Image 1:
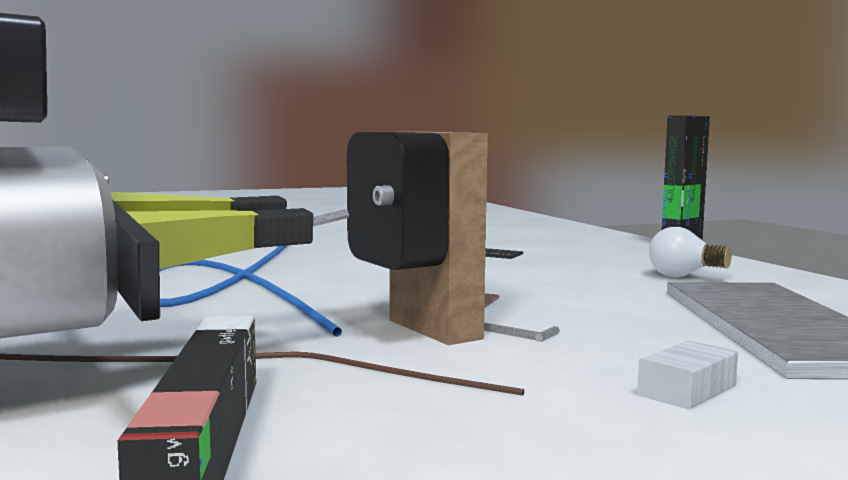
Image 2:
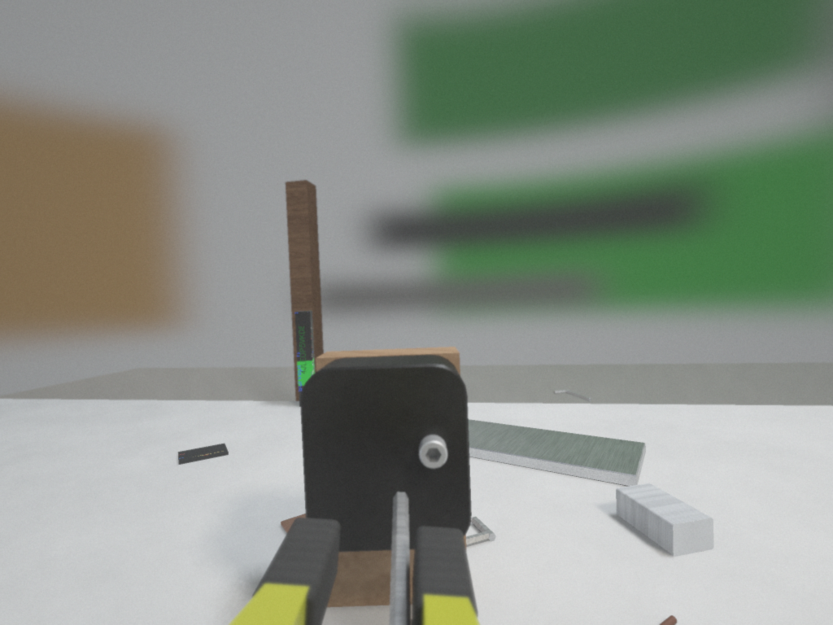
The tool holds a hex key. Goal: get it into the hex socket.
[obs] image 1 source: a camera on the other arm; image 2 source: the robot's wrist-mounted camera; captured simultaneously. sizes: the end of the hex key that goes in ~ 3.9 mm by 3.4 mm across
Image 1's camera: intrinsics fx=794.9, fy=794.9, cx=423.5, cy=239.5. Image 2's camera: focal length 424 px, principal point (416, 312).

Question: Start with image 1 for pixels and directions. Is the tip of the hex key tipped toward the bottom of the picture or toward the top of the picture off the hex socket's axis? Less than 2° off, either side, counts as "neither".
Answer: Up
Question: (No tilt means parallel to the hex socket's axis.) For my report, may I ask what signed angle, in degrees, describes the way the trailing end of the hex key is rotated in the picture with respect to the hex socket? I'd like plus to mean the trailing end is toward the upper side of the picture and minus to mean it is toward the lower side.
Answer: -9°
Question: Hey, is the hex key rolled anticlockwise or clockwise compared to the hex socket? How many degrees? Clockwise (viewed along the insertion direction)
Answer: Clockwise, 6°
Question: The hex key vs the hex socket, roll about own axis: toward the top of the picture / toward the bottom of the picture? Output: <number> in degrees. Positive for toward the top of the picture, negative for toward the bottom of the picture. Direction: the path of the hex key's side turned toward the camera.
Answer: -6
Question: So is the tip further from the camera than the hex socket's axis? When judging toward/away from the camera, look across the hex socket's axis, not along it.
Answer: Yes
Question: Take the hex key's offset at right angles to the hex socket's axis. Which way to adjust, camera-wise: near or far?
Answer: Near.
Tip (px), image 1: (347, 213)
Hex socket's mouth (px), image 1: (377, 195)
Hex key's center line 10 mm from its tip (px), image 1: (325, 218)
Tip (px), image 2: (400, 497)
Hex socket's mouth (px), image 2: (433, 455)
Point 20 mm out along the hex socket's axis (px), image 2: (436, 486)
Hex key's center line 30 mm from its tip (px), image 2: (400, 592)
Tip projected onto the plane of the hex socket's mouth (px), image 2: (402, 482)
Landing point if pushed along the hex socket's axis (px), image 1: (366, 212)
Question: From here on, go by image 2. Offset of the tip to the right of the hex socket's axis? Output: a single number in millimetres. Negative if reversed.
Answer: -9.0
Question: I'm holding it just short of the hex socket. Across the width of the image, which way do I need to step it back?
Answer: To the right.
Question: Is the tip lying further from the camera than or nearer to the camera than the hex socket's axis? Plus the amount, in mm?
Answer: Further, 8.0 mm
